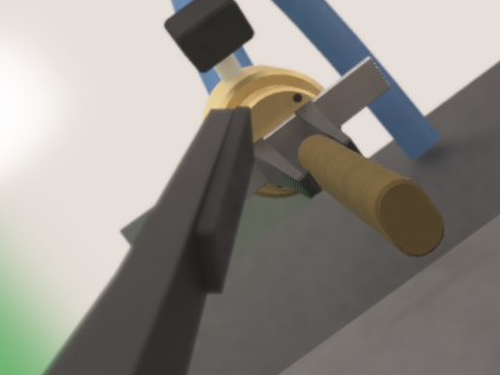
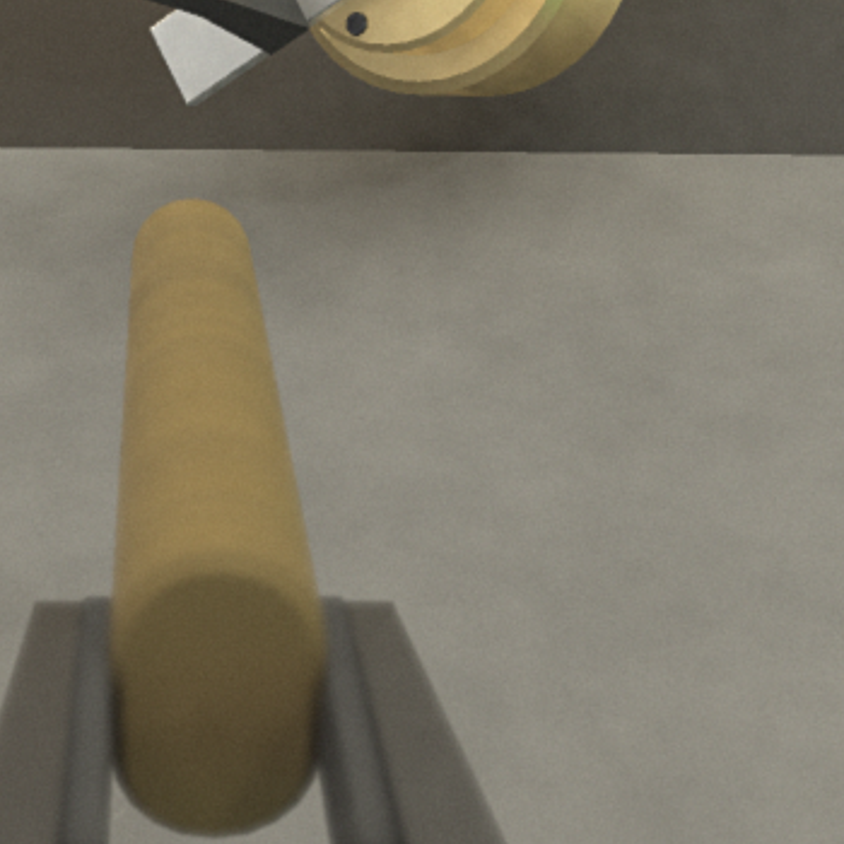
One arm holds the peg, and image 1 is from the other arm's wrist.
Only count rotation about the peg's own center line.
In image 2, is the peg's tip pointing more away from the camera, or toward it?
Away
